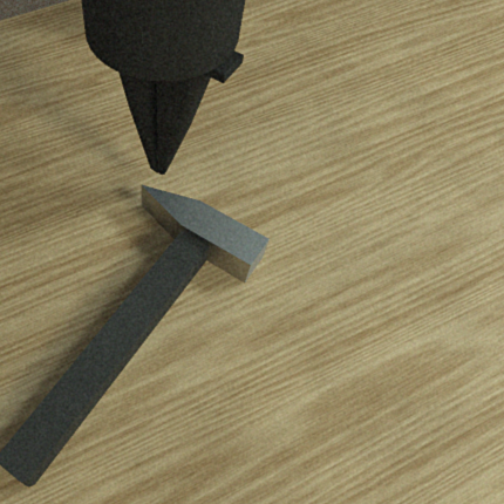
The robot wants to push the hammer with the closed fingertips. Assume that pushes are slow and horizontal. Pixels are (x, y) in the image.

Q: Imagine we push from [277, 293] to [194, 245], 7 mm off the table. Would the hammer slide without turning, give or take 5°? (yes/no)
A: yes
